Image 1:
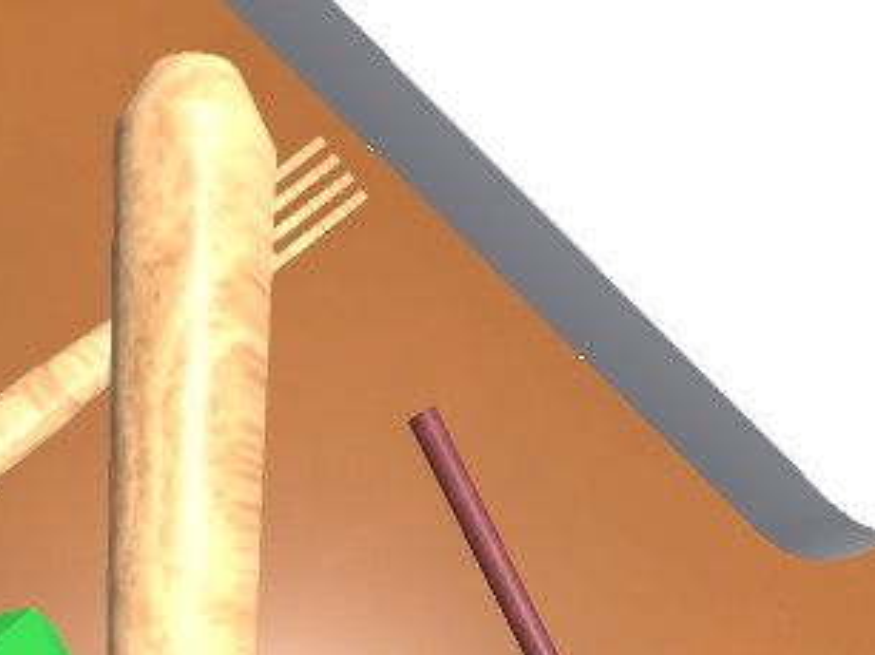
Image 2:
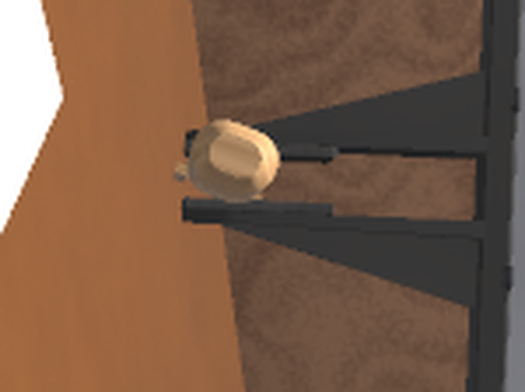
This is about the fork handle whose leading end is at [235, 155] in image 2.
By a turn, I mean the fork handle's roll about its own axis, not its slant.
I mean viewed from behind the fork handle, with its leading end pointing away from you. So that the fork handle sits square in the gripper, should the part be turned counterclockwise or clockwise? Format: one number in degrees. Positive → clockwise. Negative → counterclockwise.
18
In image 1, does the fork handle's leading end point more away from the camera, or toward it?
away
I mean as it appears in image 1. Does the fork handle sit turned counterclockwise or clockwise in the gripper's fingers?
counterclockwise
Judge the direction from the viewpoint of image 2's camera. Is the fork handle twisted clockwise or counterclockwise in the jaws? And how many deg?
clockwise, 18 deg
